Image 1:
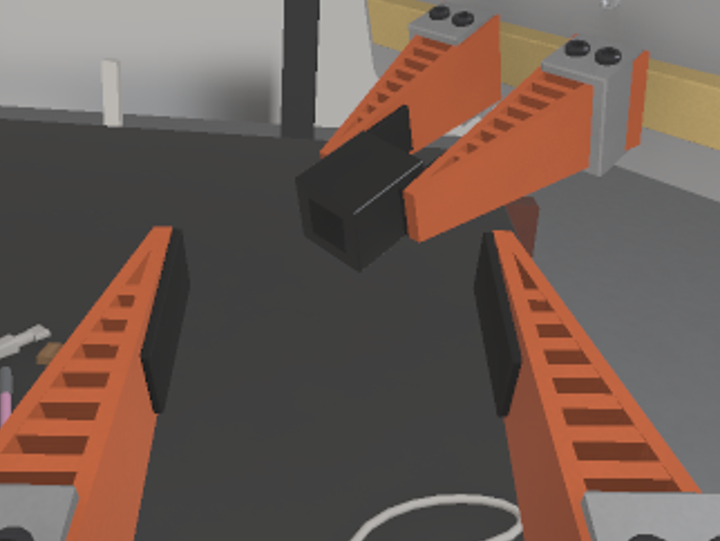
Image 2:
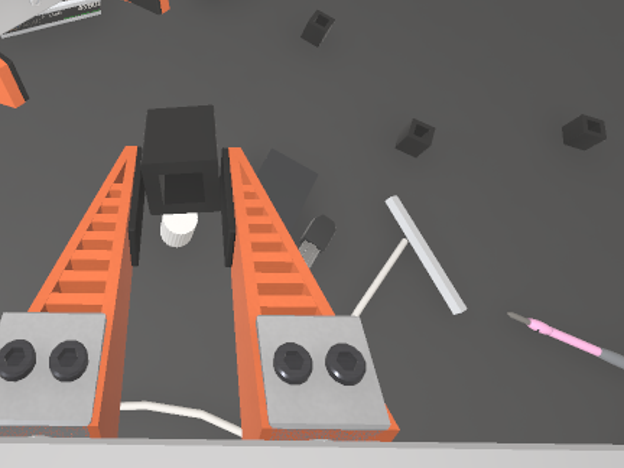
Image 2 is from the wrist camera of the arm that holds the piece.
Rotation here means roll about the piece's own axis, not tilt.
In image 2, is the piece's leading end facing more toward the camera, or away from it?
away

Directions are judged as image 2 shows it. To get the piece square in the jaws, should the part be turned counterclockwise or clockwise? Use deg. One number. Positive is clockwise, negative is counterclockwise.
5.7

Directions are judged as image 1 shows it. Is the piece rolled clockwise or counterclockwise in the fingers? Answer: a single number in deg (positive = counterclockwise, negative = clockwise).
-5.7

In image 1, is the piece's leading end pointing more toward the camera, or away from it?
toward
